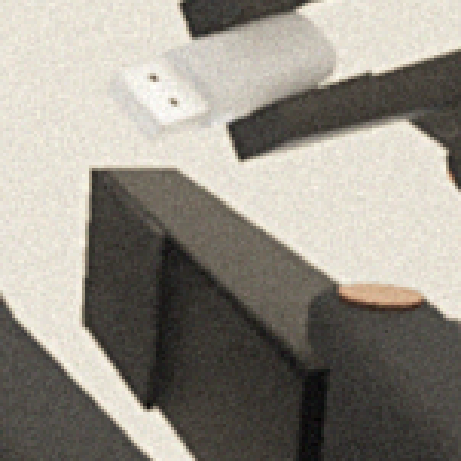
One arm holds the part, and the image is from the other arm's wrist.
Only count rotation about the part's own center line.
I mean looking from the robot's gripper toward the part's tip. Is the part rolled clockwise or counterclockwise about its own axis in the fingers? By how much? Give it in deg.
clockwise, 24°
